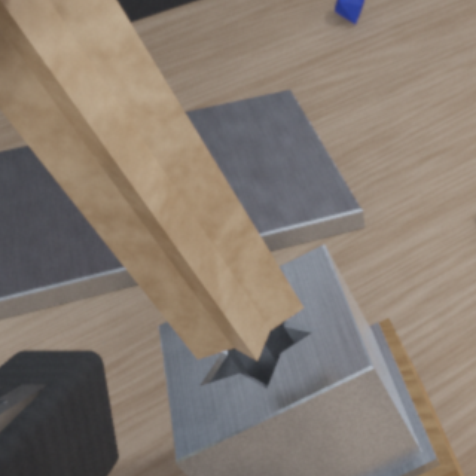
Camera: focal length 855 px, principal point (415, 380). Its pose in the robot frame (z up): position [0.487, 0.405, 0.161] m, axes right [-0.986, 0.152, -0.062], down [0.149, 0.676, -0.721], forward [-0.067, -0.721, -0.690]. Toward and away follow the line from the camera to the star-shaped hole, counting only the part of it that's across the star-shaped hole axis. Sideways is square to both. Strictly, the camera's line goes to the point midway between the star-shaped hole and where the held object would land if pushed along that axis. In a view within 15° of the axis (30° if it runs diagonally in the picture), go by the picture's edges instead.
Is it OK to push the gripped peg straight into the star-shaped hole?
Not yet. Move the gripped peg 1.0 mm left and 9.2 mm to the far side. Then push it straight in.

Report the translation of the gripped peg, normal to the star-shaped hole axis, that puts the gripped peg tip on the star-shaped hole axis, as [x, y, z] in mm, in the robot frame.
[4.1, -8.3, -0.8]

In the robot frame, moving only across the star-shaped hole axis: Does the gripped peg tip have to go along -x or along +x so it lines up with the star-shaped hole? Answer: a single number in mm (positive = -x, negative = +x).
-4.1

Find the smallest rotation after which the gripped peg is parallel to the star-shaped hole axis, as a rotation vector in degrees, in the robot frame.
[0, 0, 0]
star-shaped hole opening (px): (255, 343)
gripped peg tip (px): (249, 324)
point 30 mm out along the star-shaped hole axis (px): (166, 216)
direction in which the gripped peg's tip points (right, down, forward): [0.33, 0.63, 0.71]
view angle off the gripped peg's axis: 54 degrees
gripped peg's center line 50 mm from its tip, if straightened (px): (58, 47)
